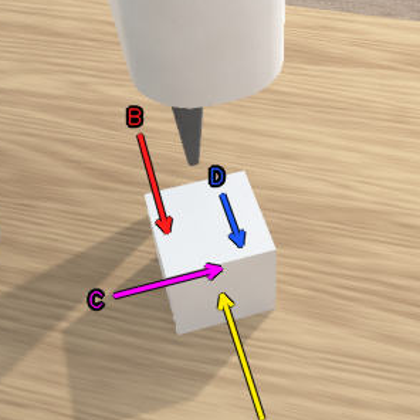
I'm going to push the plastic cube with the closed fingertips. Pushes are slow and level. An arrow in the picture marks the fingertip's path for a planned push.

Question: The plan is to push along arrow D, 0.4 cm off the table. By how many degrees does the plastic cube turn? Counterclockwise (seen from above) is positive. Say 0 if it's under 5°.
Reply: -22
